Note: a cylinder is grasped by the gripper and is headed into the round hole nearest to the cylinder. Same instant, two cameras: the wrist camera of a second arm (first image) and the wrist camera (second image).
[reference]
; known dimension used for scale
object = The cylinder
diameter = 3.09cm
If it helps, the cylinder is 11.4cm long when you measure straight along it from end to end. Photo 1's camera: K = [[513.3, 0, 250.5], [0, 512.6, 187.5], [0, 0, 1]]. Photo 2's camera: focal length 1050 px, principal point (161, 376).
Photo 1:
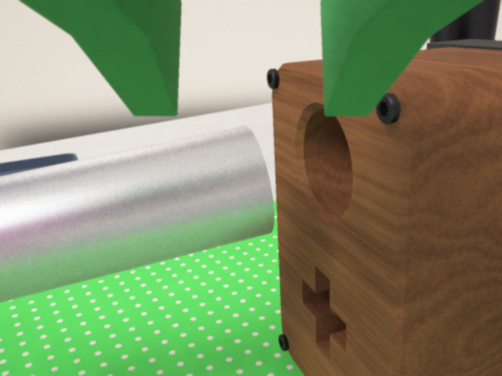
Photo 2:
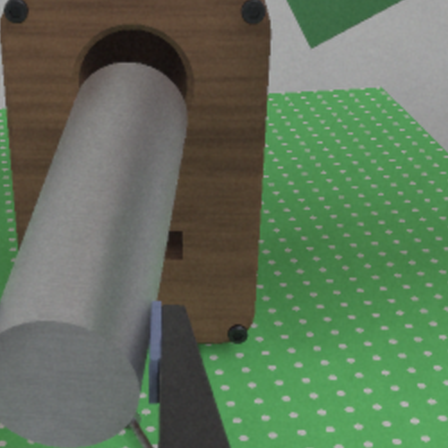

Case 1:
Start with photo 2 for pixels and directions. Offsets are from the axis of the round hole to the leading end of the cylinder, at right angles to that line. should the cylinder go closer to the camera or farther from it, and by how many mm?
closer to the camera, 1.5 mm
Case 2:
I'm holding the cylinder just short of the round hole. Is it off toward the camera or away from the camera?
It's off away from the camera.
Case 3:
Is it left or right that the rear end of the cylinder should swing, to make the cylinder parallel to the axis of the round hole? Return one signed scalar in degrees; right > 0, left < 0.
4.2
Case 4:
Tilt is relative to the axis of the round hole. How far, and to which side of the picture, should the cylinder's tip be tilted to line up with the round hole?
4.2° to the left
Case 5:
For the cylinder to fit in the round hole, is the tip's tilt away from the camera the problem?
No
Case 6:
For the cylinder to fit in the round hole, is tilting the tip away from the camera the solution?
Yes
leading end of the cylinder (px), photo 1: (256, 179)
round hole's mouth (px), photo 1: (320, 163)
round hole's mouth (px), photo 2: (132, 86)
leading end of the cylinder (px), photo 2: (130, 117)
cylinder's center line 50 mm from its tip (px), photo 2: (104, 212)
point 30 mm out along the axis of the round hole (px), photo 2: (128, 124)
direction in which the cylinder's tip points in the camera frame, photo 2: [0.10, -0.63, 0.77]
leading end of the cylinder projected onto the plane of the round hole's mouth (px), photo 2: (133, 91)
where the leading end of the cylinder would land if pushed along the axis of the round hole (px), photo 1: (321, 168)
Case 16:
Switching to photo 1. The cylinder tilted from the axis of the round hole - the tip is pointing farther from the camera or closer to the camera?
closer
